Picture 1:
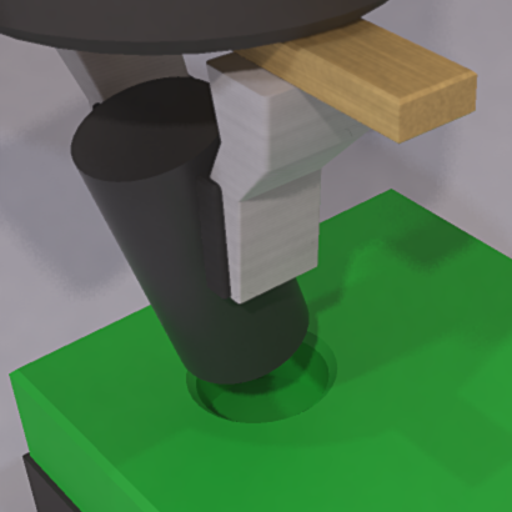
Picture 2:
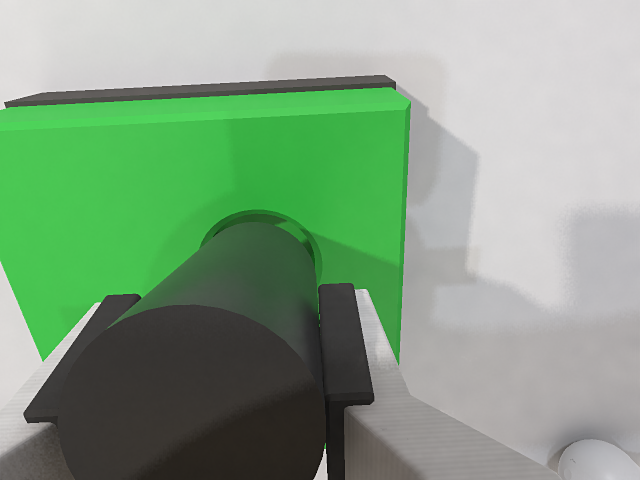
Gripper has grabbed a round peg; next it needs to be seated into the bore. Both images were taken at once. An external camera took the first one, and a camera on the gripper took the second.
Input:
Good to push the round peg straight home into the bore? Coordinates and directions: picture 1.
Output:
No. Swing the round peg's tail end 13° to the right and 8° further from the camera, pivoting on its tip. Move the round peg 3 mm to the right and 1 mm further from the camera. Then guide it straight in.
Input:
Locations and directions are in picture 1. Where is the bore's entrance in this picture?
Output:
(262, 370)
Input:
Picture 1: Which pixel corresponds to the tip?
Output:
(243, 329)
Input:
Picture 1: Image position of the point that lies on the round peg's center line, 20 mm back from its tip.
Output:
(209, 256)
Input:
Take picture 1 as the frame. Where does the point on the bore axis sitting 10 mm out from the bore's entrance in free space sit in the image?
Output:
(258, 330)
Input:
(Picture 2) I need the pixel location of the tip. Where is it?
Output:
(255, 282)
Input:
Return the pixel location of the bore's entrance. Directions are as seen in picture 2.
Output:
(260, 267)
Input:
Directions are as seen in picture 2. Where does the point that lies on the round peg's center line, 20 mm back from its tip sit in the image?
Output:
(240, 318)
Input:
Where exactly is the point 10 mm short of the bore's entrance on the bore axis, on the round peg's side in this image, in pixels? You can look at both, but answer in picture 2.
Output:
(256, 290)
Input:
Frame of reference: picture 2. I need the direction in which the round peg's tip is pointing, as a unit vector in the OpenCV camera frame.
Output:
[-0.03, -0.19, 0.98]
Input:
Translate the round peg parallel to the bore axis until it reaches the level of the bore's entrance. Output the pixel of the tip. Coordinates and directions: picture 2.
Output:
(260, 255)
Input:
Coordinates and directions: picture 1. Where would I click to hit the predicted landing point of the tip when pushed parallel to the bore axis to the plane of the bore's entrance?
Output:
(248, 377)
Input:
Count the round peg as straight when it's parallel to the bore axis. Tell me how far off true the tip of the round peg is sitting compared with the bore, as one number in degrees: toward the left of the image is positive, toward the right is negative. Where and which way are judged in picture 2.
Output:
-4°
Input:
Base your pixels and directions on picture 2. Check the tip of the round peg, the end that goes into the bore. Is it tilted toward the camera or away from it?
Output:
Away from it
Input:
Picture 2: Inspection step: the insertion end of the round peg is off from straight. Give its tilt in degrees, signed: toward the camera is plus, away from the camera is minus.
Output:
-15°
